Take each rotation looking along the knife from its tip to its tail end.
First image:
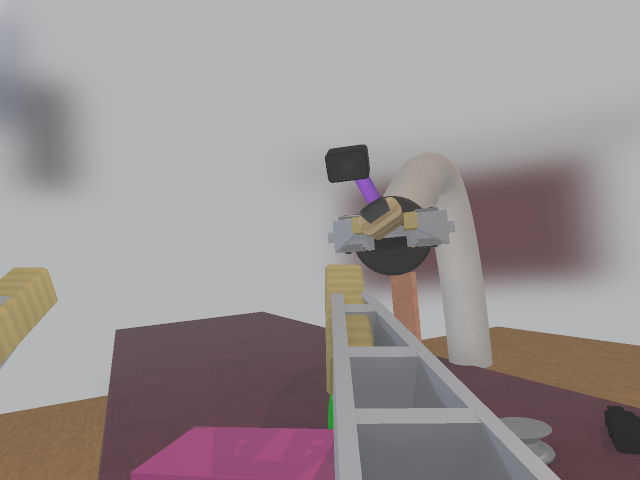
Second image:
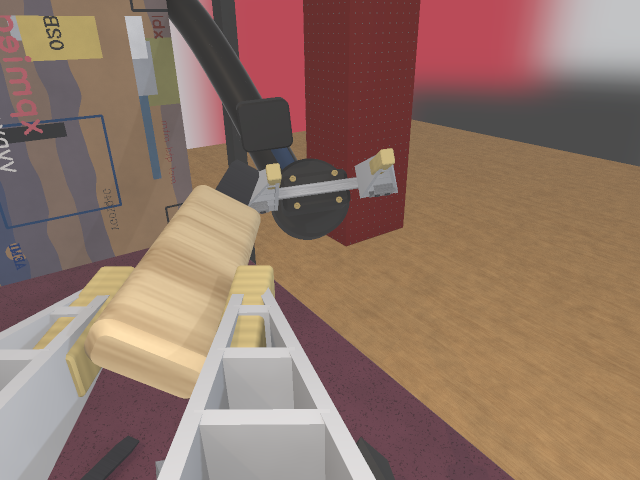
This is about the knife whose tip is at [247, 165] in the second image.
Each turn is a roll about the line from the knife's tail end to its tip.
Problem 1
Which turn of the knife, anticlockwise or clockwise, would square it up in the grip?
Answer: Clockwise

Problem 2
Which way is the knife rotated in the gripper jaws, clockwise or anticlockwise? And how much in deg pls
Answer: Anticlockwise, 30°
